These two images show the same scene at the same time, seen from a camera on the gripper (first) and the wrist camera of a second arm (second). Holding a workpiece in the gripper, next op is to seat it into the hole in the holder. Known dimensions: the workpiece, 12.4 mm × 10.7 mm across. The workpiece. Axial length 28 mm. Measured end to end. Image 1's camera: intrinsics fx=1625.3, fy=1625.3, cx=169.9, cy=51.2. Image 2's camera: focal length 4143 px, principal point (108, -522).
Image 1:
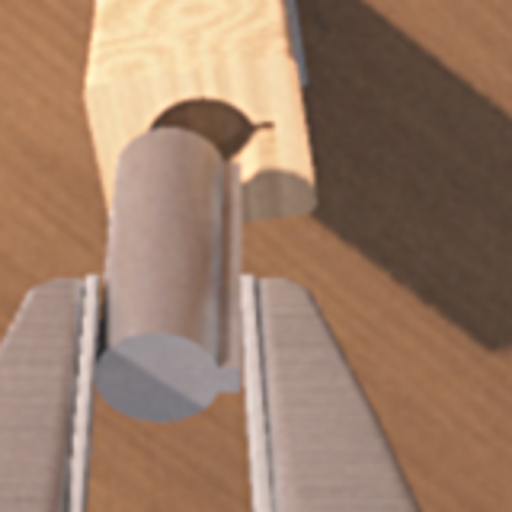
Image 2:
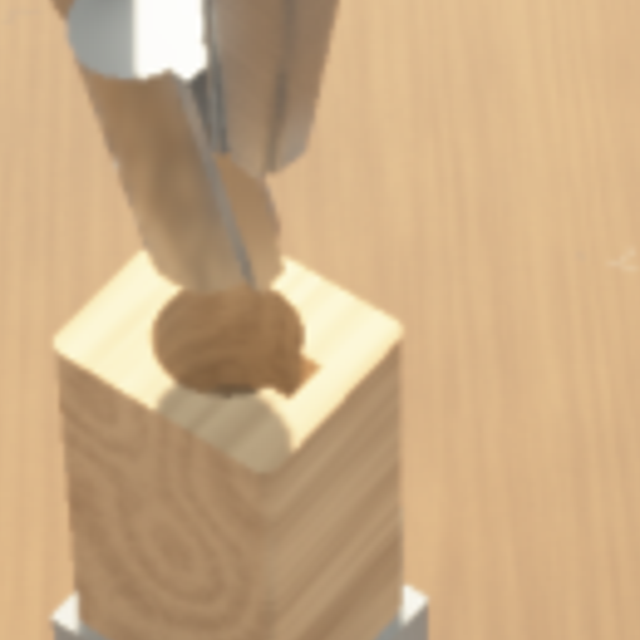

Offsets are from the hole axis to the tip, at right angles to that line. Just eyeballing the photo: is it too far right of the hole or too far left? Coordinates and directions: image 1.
It's too far left.
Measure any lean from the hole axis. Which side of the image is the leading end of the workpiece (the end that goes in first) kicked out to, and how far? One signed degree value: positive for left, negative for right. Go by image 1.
-2°
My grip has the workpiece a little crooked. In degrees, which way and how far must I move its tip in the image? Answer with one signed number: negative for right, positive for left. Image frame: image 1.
2°
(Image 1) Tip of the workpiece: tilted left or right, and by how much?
Right by 2°
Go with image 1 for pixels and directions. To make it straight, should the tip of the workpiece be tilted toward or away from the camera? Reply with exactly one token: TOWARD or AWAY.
AWAY
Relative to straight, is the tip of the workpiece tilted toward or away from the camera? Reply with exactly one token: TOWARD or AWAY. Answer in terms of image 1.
TOWARD
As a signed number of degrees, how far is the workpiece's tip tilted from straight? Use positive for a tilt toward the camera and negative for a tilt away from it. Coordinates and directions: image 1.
+12°
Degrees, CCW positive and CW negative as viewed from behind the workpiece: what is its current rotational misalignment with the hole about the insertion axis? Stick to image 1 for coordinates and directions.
-10°
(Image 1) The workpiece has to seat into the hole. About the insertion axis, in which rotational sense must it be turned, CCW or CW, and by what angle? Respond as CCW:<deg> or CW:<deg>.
CCW:10
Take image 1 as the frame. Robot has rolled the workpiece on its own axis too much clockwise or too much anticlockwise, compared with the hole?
clockwise
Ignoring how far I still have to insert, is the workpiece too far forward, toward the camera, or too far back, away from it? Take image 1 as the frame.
It's too far forward.
